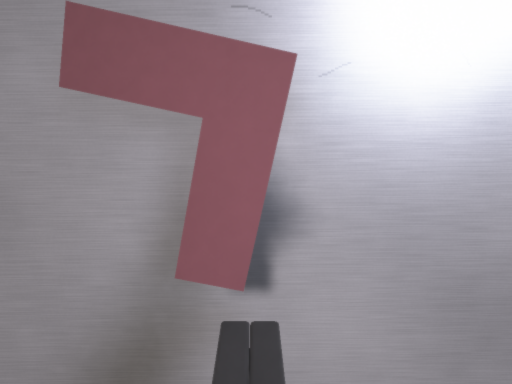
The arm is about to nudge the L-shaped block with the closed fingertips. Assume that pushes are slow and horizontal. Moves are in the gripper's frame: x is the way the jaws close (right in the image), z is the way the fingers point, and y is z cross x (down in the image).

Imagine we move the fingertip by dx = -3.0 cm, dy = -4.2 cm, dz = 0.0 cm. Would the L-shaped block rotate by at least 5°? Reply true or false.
true

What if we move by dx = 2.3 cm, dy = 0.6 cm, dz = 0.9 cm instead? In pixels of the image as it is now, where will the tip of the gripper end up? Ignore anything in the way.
(304, 337)

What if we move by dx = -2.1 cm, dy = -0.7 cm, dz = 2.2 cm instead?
(205, 291)

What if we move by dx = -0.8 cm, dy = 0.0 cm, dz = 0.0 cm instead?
(229, 336)

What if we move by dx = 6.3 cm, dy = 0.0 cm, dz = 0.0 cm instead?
(406, 337)

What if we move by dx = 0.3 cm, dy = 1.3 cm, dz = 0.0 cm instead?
(256, 364)

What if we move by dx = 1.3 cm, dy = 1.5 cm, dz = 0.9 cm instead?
(278, 353)
